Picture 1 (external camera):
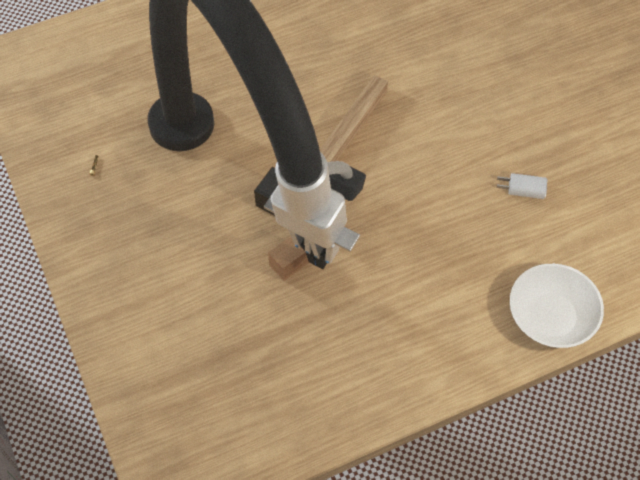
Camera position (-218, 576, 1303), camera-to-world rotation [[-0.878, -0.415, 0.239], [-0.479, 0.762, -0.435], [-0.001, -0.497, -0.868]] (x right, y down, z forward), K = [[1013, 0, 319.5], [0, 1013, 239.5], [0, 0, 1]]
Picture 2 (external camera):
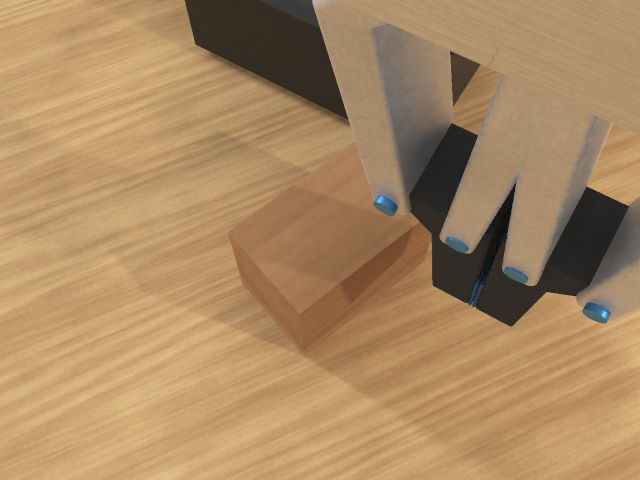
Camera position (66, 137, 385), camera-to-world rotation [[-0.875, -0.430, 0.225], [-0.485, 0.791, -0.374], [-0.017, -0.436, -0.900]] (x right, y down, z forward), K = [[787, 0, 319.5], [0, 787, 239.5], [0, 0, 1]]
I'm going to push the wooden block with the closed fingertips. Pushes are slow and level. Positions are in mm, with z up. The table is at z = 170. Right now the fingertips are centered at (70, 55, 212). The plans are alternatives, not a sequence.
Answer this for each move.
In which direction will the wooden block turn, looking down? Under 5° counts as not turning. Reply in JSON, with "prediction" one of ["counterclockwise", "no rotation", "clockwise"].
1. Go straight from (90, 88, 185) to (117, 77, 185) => {"prediction": "clockwise"}
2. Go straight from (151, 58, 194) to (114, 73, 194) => {"prediction": "counterclockwise"}
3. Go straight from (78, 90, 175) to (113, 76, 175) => {"prediction": "clockwise"}
